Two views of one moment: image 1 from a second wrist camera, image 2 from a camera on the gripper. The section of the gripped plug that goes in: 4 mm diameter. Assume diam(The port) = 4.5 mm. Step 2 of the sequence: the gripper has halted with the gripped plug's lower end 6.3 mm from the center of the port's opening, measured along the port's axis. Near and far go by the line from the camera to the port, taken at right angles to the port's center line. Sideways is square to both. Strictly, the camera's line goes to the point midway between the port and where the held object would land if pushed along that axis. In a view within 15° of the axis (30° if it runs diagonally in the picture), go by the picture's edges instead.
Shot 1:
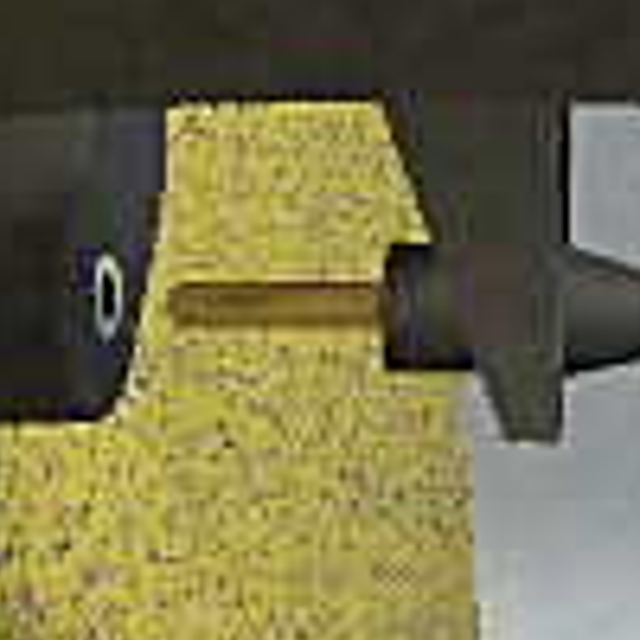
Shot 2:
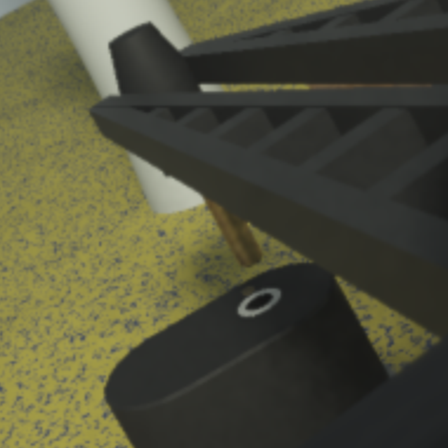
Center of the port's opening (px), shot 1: (106, 295)
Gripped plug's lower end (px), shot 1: (173, 306)
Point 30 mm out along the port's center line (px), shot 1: (464, 288)
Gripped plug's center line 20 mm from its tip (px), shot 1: (415, 307)
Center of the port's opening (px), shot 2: (259, 302)
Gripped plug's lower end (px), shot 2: (252, 262)
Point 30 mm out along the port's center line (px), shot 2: (164, 132)
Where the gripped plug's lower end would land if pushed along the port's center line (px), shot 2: (272, 297)
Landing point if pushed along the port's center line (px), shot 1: (100, 309)

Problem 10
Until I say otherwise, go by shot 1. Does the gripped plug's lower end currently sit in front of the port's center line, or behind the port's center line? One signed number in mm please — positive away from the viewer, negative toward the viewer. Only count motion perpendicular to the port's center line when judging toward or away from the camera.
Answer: -2
